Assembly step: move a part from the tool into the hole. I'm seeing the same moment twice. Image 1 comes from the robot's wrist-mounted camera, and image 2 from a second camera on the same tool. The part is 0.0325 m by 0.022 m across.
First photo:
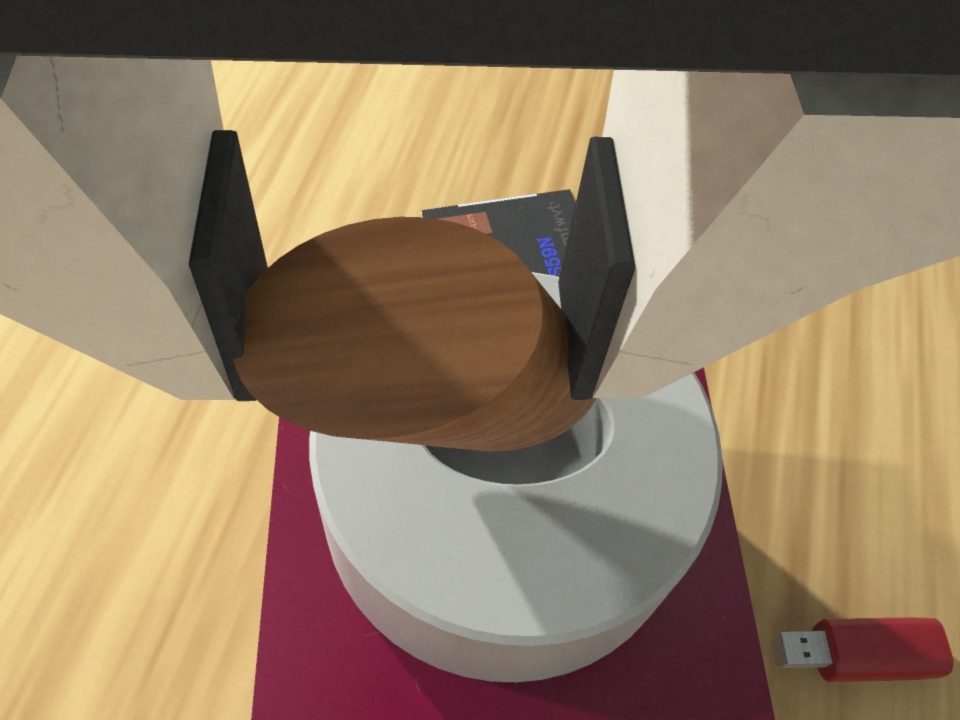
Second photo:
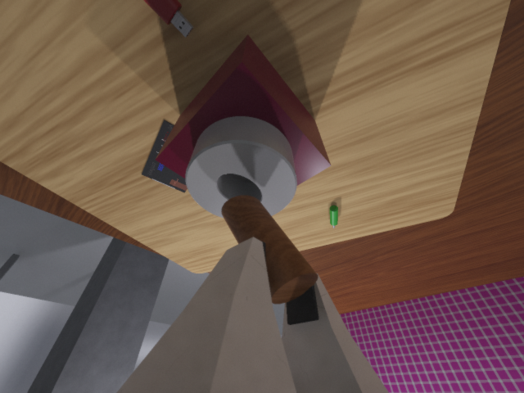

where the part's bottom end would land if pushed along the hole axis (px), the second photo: (244,194)
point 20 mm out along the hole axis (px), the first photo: (527,360)
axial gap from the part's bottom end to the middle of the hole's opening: 14.0 mm
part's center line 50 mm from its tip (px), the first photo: (397,334)

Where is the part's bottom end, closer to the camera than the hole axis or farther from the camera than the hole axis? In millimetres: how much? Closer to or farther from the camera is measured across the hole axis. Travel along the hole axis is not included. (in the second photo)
farther, 2.2 mm

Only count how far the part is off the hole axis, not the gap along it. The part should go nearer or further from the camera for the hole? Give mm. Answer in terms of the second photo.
Nearer, 2.2 mm.

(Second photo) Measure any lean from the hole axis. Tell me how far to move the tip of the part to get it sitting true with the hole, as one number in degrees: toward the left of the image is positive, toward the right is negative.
-29°

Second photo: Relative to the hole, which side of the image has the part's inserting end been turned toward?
Left

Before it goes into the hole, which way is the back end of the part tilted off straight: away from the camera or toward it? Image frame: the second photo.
The back end is tilted 7° toward the camera.

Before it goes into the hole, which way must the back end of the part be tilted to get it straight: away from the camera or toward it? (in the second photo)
The back end must be tilted 7° away from the camera.
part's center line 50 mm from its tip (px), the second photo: (289,279)
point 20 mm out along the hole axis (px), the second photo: (237,215)
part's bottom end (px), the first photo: (499,381)
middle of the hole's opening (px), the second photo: (240,191)
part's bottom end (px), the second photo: (243,210)
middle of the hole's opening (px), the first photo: (515,420)
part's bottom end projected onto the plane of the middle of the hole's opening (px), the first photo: (493,422)
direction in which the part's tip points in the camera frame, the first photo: [0.24, 0.12, 0.96]

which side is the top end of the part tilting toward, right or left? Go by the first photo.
left
